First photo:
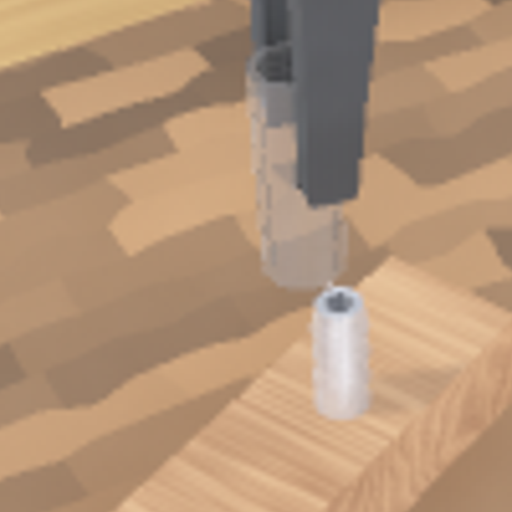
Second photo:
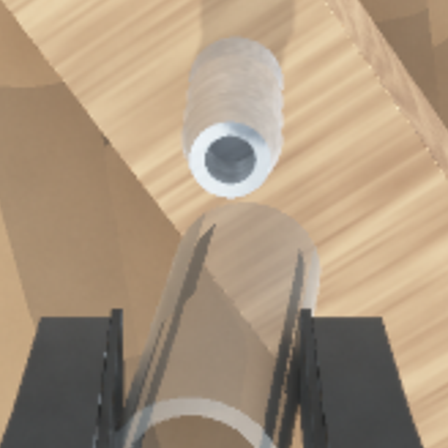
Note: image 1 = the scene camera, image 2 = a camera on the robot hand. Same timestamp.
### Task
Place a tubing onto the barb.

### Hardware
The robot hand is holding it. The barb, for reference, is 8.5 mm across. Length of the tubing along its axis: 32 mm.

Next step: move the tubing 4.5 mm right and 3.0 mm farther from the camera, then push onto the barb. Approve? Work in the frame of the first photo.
No. Swing the tubing's back end 5° closer to the camera, pivoting on its leading end. Then make that move, and push it straight on.
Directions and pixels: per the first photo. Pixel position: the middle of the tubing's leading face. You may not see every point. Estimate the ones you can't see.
(305, 266)
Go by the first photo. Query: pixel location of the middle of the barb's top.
(339, 303)
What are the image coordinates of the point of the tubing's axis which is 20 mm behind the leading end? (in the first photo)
(295, 143)
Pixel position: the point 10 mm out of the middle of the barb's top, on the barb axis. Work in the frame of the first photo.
(337, 249)
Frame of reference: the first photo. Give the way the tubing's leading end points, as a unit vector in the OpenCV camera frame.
[0.02, 0.75, 0.66]
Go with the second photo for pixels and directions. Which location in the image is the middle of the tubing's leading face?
(247, 268)
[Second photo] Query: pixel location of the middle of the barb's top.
(230, 160)
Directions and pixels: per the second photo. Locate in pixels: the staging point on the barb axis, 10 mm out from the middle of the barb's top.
(226, 207)
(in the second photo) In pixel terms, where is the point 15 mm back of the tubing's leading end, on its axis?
(225, 354)
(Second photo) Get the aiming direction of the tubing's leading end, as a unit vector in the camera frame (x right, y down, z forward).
[0.12, -0.43, 0.89]
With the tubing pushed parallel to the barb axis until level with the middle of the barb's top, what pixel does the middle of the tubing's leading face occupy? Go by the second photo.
(250, 218)
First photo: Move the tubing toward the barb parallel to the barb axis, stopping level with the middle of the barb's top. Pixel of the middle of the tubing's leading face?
(307, 319)
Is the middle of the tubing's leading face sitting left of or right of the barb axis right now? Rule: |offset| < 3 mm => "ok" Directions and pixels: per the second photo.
ok
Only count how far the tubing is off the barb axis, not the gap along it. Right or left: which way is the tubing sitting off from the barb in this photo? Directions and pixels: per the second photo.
right
